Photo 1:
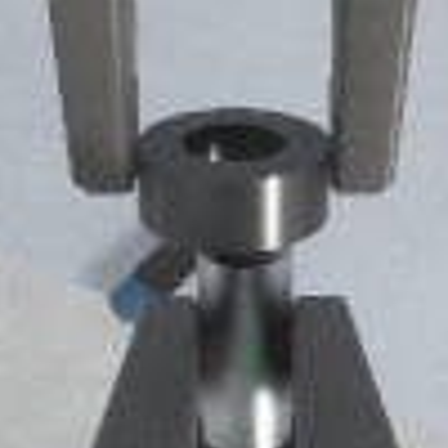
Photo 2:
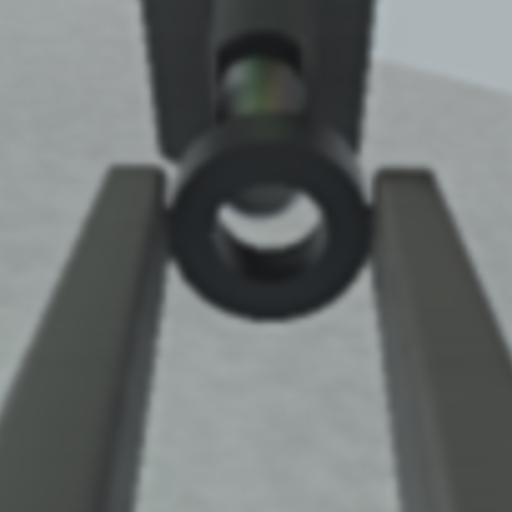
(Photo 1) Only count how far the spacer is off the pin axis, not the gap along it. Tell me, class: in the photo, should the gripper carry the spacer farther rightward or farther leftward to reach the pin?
It should carry it farther rightward.
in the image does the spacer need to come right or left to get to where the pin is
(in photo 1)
right
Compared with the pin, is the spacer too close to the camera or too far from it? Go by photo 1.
Too far
